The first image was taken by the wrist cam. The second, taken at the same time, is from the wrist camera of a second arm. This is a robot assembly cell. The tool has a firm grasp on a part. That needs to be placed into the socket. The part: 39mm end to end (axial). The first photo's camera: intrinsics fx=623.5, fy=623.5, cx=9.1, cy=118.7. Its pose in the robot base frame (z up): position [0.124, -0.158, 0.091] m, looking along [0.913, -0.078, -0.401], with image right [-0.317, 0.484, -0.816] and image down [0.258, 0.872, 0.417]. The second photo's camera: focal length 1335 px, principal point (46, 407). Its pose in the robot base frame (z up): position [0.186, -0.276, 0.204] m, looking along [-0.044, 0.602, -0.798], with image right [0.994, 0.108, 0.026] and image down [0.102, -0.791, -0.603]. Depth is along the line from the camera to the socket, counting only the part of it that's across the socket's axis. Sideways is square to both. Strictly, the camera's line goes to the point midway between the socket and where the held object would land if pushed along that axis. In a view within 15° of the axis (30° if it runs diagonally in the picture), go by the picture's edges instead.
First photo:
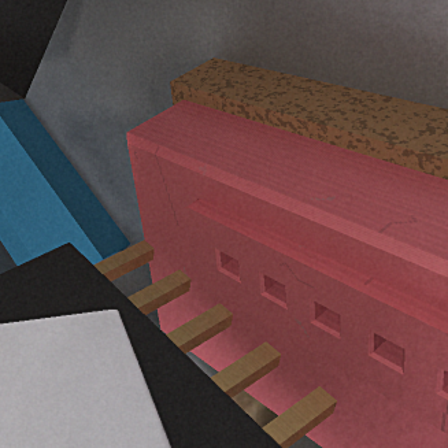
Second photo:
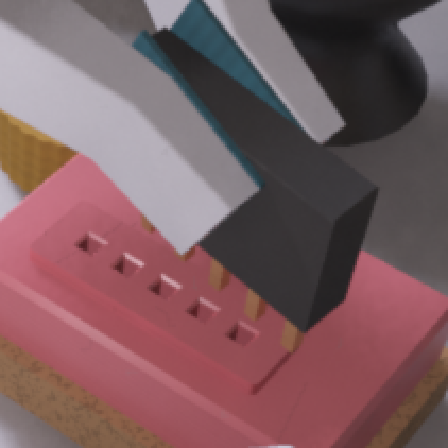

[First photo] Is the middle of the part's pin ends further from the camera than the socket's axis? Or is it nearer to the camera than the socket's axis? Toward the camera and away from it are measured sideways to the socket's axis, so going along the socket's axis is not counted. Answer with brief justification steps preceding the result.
The first photo: leading end at (225, 314), socket at (324, 318)
The second photo: leading end at (218, 283), socket at (164, 287)
Let g be the gap along the axis, d the offset away from the first photo's camera, and s the offset downward in the first photo
s ≈ -8.2 mm
In the first photo it looks 9.3 mm out along the axis: 0.81 g + 0.58 d + 0.03 s = 9.3
In the second photo it looks 8.7 mm across the axis (right is positive): 0.88 d - 0.47 s = 8.7
Solving: g = 7.8 mm, d = 5.5 mm
Final answer: Further

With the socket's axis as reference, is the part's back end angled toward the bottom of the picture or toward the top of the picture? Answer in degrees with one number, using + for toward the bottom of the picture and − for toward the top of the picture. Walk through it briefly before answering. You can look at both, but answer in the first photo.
Leading end at (225, 314)
10 mm back along its center line: (172, 346)
If it were straight, that would be at (175, 354)
The difference has a component of 8.0 px toward the top of the picture
At about 8.13 px/mm, that's 8.0 / 8.13 = 1.0 mm
Its back end leans asin(1.0 / 10) = 6° that way, so its leading end points toward the bottom of the picture
Final answer: -6

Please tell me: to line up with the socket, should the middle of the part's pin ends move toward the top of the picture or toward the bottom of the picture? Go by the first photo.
Down

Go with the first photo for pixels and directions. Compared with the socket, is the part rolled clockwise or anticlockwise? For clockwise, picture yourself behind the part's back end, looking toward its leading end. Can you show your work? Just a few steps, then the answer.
Across its leading end, its midline runs from (143, 245) to (335, 407)
Matched to the socket, that would run from (143, 259) to (338, 391)
So it's rolled about 9° clockwise
Final answer: Clockwise
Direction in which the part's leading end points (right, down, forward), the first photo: [0.86, -0.30, 0.42]
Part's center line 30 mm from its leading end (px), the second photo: (238, 161)
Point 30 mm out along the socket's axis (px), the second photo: (183, 155)
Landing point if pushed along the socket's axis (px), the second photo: (212, 314)
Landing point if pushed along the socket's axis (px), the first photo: (261, 285)

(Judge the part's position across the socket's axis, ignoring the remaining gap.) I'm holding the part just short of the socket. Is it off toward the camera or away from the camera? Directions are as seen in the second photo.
It's off toward the camera.

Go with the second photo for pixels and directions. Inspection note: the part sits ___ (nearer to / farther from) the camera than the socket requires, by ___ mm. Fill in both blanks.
Nearer to, 4.5 mm

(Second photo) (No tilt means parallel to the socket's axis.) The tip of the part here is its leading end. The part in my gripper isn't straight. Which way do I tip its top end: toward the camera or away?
Away from the camera.

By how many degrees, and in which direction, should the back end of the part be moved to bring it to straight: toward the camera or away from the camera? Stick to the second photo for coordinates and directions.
7°, away from the camera
